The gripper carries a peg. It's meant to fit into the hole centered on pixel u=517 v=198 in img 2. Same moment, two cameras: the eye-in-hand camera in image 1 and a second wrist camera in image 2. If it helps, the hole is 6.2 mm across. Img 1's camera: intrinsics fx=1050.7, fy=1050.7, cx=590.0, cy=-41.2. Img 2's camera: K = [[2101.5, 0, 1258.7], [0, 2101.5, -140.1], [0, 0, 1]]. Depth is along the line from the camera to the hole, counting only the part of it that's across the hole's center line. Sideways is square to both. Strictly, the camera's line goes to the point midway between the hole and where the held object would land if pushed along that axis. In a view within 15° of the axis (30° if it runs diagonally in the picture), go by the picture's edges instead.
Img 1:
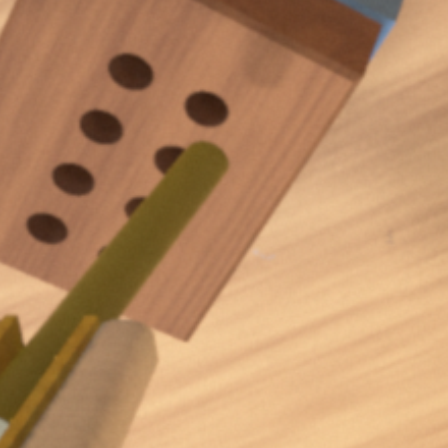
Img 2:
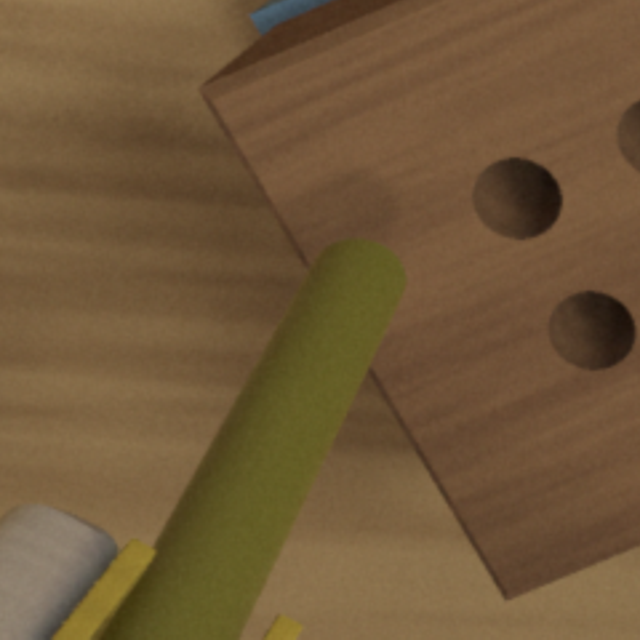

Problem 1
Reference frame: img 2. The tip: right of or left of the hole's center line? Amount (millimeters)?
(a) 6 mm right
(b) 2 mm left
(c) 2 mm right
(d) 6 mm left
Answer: d
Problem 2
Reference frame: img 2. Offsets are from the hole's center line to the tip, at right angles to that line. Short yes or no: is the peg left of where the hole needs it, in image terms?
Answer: Yes
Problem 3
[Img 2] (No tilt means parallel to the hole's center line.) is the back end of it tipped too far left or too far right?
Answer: right
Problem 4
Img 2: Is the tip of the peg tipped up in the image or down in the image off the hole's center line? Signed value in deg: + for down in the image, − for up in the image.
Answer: -6
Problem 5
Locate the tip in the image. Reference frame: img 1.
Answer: [207, 160]
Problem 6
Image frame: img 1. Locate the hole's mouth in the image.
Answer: [206, 109]
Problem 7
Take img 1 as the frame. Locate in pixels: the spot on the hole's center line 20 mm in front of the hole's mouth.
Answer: [151, 204]
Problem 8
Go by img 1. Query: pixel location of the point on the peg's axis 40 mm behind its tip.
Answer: [10, 413]
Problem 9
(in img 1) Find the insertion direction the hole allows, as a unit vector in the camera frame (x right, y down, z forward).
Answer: [0.01, -0.46, 0.89]
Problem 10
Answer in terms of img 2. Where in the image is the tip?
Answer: [358, 278]
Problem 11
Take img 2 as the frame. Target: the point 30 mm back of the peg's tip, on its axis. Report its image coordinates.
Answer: [195, 592]
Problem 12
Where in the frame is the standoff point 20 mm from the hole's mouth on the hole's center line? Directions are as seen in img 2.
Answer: [425, 329]
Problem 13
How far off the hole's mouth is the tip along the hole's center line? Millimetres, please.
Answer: 14 mm
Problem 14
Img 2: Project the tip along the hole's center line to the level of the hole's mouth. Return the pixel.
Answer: [431, 188]
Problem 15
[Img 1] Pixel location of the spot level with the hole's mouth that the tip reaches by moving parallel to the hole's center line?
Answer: [242, 94]
